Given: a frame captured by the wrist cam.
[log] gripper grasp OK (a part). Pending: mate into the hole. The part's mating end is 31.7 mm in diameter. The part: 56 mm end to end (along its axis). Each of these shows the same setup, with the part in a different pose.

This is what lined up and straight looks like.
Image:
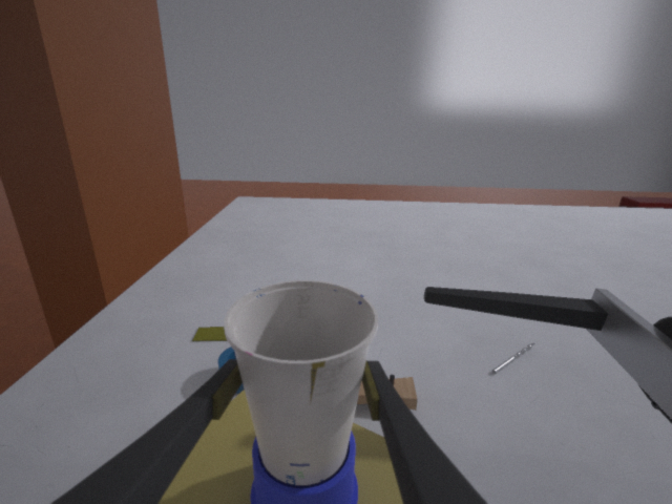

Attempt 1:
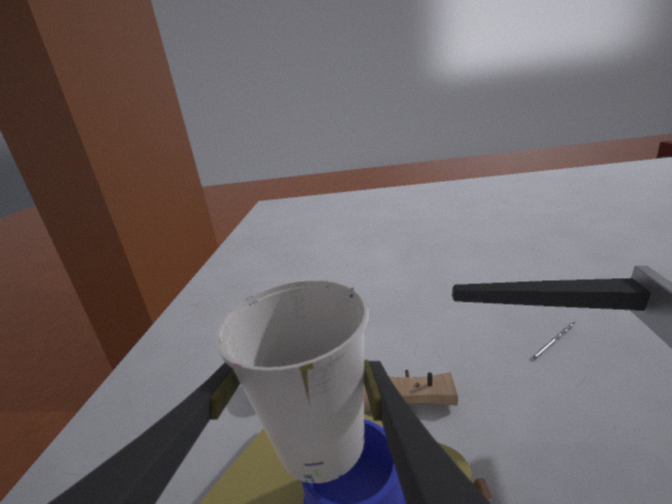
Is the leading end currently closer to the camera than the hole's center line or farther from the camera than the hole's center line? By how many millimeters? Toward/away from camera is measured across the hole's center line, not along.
Farther, 2 mm

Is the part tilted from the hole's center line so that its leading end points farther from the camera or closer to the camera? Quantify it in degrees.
0°

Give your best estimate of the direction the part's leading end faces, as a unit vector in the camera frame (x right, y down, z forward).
[0.15, 0.91, 0.40]

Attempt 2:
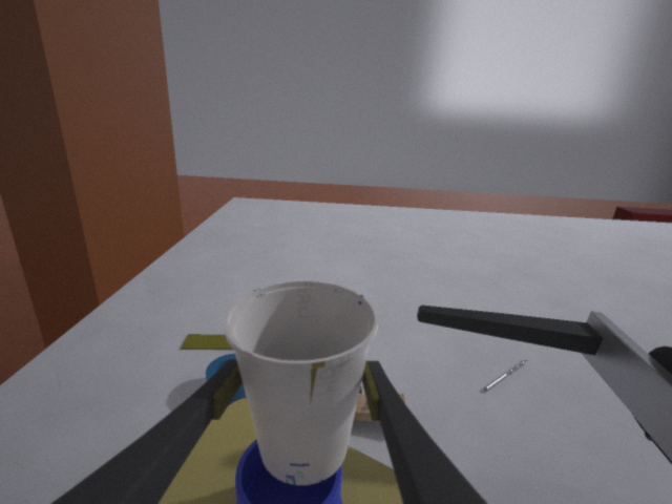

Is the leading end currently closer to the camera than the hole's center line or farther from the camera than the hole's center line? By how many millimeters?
Farther, 6 mm

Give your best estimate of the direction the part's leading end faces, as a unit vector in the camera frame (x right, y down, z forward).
[-0.02, 0.93, 0.37]
